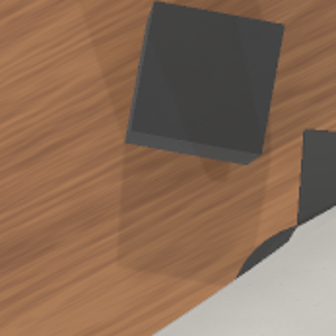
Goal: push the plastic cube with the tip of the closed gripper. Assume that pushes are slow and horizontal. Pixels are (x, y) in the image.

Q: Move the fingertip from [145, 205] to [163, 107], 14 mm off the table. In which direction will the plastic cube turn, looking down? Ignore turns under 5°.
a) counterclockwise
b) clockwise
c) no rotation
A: b
